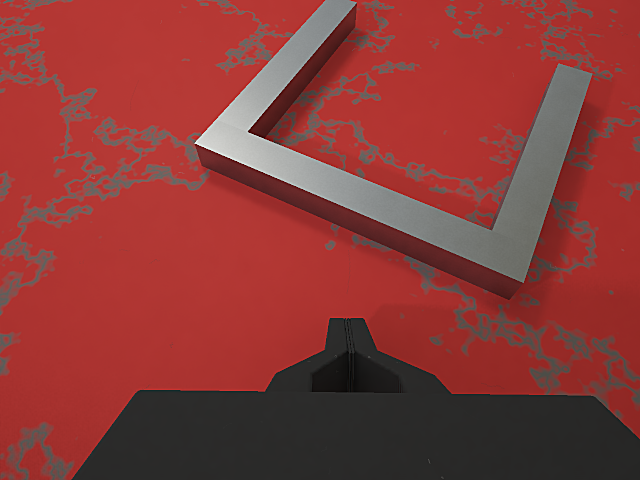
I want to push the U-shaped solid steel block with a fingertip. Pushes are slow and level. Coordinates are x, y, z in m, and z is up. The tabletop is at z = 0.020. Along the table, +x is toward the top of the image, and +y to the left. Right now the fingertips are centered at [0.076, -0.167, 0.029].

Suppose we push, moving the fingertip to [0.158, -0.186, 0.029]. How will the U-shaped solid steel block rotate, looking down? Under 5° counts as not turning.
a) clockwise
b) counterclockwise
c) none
c
